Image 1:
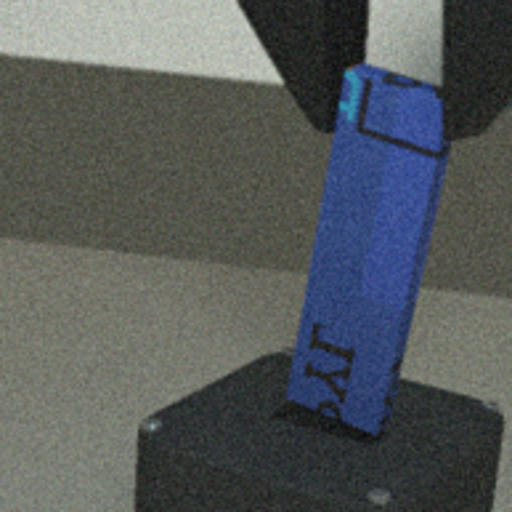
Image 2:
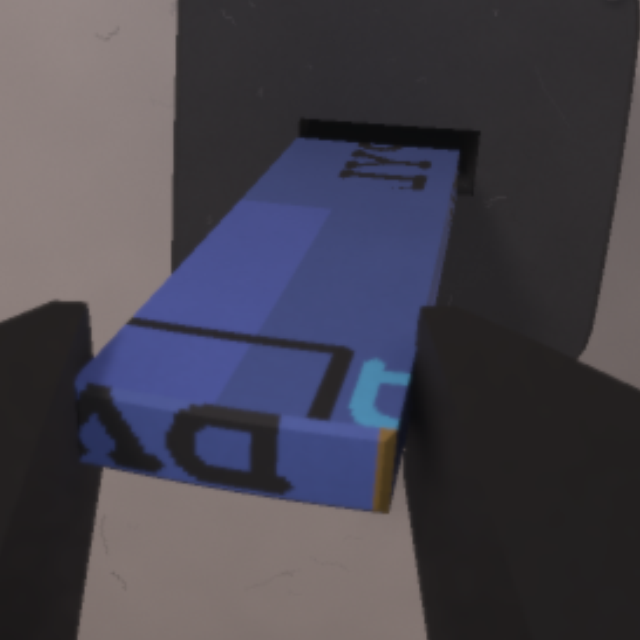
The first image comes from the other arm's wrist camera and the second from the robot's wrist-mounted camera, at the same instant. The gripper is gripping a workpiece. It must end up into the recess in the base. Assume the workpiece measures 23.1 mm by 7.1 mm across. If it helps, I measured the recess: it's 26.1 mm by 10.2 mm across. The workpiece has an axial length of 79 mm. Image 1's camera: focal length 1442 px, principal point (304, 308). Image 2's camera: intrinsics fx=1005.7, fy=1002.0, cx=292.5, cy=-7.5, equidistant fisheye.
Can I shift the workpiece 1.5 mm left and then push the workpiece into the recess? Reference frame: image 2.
Not yet. That move goes the wrong way. Tilt the workpiece's back end 7.3 deg right and 5.4 deg away from the camera, pivoting on its leading end. Shift the workpiece 1.5 mm right. Then push it straight in.
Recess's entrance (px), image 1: (329, 423)
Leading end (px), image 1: (337, 412)
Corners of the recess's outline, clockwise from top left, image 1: (268, 416), (290, 403), (390, 432), (370, 446)
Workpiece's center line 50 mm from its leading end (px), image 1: (378, 209)
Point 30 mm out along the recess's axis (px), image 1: (341, 298)
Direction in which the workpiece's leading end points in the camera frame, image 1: [-0.16, 0.88, 0.44]
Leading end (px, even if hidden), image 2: (376, 167)
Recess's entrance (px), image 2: (387, 157)
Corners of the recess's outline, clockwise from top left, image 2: (299, 118), (480, 130), (473, 195), (295, 183)
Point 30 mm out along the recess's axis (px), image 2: (389, 244)
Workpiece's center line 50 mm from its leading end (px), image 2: (307, 301)
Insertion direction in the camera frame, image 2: [0.08, -0.18, 0.98]
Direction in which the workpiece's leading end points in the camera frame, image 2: [0.21, -0.09, 0.97]
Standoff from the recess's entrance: 3.1 mm
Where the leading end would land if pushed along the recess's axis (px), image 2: (376, 160)
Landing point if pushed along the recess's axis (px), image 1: (335, 425)
